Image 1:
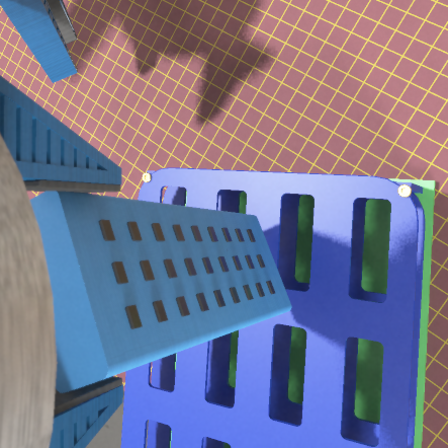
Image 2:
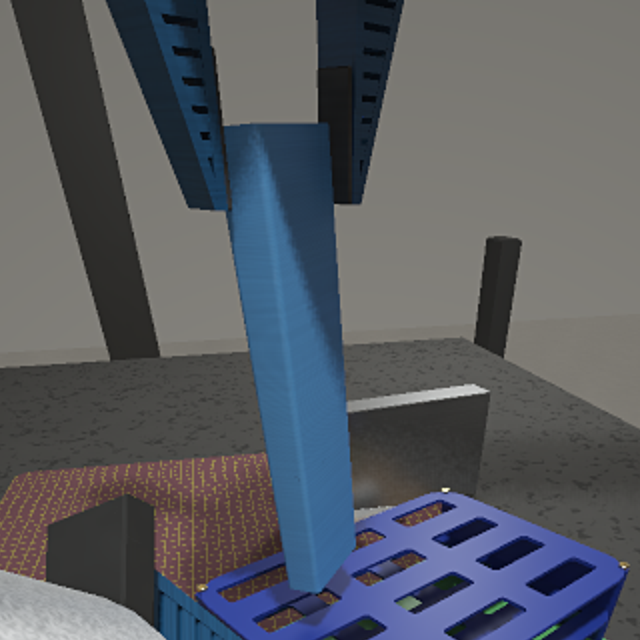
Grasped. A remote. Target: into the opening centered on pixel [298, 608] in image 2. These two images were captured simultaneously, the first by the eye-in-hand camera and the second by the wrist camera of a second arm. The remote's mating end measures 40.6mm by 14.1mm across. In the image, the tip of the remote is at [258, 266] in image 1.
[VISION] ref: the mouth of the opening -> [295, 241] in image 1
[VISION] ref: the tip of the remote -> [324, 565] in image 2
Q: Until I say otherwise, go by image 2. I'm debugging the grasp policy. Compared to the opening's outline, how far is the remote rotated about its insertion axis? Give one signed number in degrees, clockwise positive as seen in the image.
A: -27°
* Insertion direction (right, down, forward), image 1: [0.49, 0.06, 0.87]
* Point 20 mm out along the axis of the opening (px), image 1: [280, 244]
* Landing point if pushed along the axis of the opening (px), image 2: [326, 608]
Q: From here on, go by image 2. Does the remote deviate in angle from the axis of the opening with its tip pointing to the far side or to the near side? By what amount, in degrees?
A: 1° to the far side
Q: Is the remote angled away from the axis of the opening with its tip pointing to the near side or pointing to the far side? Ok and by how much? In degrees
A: 1° to the far side
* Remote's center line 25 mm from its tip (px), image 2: [317, 508]
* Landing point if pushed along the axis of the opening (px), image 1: [275, 262]
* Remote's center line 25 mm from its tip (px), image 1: [235, 268]
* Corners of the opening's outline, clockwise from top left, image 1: [281, 192], [315, 194], [309, 292], [275, 287]
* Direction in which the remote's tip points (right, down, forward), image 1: [0.47, 0.11, 0.88]
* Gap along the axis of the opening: 21 mm
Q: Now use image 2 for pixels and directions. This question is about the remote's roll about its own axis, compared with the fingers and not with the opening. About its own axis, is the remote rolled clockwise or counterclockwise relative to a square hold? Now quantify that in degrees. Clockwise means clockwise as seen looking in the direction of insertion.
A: 22° counterclockwise
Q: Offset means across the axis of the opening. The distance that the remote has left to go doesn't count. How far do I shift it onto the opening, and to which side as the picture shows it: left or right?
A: 13 mm to the left
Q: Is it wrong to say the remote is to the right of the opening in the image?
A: No
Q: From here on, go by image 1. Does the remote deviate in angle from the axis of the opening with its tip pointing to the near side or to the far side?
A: Far side
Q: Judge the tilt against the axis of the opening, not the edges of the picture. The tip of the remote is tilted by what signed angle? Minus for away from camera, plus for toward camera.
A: -2°
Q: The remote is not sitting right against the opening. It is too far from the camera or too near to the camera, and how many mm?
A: Too far from the camera, by 11 mm.
